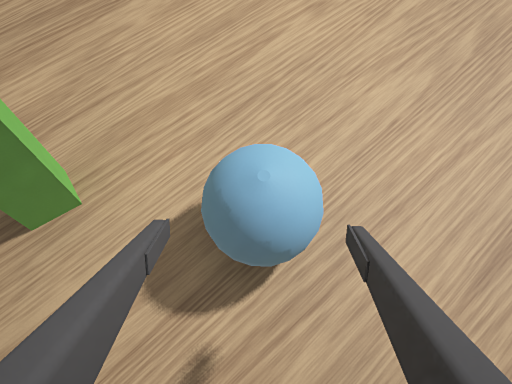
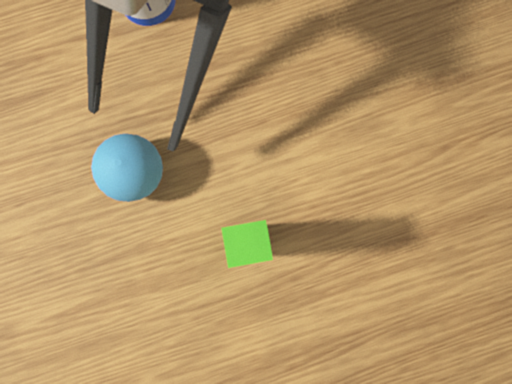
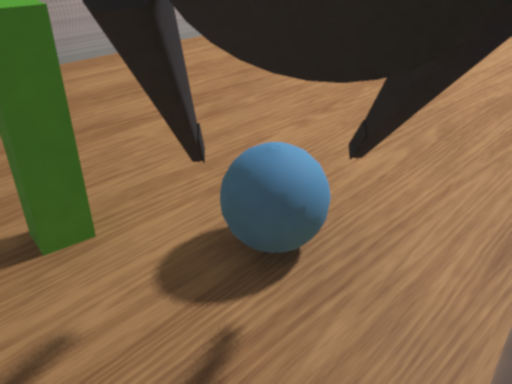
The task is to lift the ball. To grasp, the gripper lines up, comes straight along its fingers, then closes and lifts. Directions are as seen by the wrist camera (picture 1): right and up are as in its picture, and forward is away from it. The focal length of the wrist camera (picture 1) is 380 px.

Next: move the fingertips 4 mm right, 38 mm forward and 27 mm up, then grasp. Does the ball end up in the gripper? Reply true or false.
false
